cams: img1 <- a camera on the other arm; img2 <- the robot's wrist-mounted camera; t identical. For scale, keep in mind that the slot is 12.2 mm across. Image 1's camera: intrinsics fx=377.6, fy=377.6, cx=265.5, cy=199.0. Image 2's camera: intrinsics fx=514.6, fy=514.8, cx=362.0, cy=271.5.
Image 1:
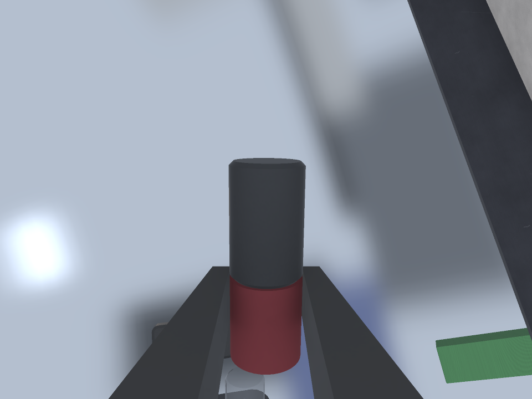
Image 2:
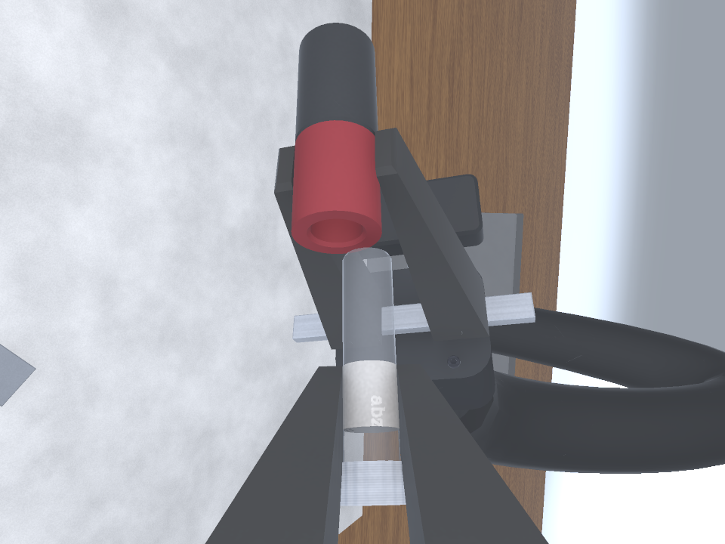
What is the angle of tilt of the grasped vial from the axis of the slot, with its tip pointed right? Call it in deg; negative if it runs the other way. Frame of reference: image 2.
0
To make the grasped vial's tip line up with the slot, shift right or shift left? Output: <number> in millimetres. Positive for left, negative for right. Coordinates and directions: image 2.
7
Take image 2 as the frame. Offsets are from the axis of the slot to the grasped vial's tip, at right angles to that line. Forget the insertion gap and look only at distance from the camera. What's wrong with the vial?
Too far from the camera.
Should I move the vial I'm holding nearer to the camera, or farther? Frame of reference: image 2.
I should move it nearer.
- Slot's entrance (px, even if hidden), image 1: (265, 352)
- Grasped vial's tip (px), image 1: (244, 376)
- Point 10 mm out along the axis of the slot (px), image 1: (265, 382)
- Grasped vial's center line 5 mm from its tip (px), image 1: (245, 391)
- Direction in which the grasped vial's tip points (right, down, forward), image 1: [0.01, -0.98, -0.18]
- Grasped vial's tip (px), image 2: (366, 257)
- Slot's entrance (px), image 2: (336, 233)
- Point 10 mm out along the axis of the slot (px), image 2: (336, 273)
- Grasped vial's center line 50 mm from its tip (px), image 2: (372, 489)
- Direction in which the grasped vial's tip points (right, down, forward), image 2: [-0.02, -0.92, 0.40]
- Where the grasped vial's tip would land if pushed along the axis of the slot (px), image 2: (366, 239)
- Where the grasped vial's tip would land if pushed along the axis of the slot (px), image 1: (244, 362)
